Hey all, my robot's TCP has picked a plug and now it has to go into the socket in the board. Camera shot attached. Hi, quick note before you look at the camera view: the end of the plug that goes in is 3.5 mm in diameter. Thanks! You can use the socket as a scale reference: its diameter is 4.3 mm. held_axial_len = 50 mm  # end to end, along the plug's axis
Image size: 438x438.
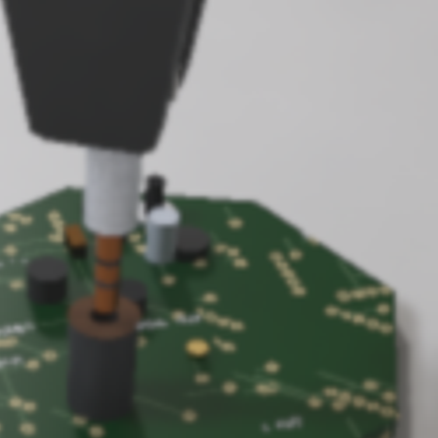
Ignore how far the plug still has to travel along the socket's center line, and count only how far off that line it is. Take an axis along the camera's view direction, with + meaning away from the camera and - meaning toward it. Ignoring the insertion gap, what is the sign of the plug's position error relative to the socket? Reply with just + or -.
-

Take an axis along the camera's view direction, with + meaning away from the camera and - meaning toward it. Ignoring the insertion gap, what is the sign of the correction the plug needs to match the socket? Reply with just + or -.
+

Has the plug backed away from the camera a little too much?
No
